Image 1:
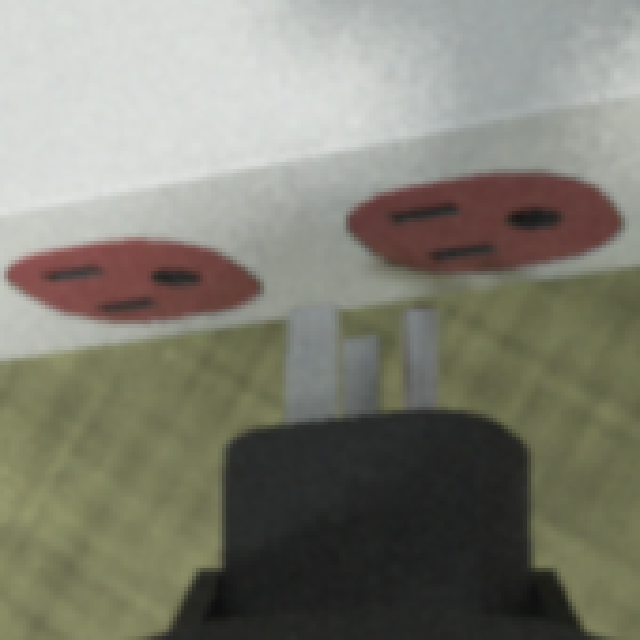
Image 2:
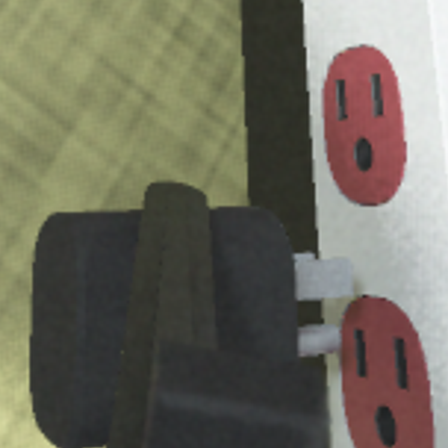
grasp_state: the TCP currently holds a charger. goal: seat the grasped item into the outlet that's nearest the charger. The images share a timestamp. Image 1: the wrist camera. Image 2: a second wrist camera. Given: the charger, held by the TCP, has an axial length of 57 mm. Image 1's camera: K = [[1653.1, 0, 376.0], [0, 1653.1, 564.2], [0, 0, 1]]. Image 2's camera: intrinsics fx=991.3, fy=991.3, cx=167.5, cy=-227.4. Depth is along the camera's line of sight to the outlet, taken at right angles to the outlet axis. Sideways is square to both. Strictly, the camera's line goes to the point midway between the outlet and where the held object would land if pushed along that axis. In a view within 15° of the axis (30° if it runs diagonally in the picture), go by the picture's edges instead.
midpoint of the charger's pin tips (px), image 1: [375, 317]
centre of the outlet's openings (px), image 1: [485, 227]
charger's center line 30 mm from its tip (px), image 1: [376, 564]
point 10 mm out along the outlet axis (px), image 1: [486, 309]
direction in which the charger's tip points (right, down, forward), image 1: [0.00, -0.98, 0.19]
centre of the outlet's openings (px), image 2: [382, 389]
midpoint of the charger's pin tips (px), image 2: [334, 303]
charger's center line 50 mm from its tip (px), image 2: [89, 322]
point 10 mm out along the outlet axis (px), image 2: [338, 394]
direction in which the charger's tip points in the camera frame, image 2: [0.91, 0.14, 0.40]
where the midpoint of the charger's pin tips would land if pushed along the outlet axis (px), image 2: [369, 300]
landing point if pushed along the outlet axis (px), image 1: [375, 251]
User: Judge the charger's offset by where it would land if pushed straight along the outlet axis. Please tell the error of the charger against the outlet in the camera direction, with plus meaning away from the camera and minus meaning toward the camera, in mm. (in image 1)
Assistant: +7 mm
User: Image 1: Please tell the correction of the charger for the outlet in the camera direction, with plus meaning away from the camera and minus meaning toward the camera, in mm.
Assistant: -7 mm
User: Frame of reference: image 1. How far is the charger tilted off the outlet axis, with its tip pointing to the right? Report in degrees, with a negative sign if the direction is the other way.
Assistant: 0
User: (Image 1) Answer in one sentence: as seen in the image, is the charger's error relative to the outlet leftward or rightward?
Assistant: Its error is leftward.
